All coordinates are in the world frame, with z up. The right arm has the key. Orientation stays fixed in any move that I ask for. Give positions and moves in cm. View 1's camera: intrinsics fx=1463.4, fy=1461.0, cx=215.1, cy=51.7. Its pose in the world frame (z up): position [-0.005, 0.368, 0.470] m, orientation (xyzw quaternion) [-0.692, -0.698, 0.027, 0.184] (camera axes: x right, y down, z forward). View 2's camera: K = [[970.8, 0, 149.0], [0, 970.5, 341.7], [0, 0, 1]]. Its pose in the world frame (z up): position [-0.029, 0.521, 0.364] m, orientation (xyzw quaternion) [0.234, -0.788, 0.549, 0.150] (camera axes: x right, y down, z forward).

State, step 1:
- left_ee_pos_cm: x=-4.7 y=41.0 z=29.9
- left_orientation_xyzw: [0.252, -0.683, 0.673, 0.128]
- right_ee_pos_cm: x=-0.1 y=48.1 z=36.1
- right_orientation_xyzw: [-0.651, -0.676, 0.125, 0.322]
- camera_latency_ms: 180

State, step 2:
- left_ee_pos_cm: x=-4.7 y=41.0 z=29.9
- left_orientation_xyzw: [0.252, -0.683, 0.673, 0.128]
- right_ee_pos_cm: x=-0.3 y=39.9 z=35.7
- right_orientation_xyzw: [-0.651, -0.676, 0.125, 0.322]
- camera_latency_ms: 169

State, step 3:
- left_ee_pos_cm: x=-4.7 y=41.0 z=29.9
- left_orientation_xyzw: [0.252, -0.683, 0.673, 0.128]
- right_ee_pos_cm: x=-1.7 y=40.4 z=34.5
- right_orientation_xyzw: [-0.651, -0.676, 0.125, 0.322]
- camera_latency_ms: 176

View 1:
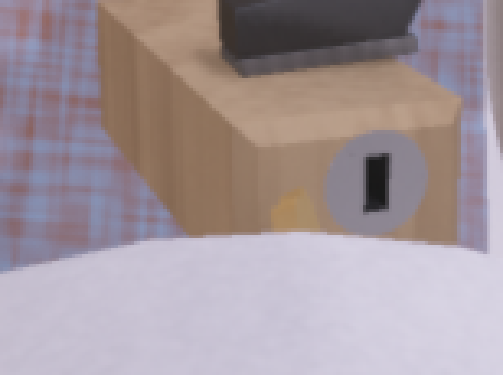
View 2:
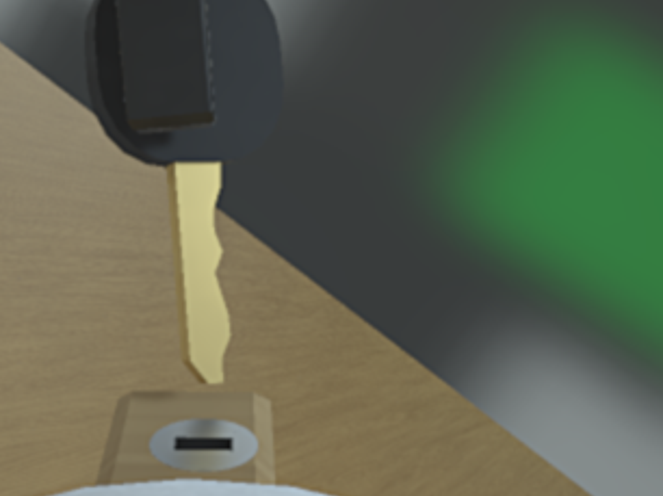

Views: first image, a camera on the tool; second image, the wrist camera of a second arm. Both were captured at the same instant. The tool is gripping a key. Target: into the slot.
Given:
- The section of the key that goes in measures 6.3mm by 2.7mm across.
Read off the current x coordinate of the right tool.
-1.7
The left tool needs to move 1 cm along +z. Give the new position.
x=-4.7 y=41.0 z=30.9
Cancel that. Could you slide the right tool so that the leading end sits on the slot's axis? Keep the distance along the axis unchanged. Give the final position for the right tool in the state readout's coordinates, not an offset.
x=-1.8 y=41.4 z=34.4
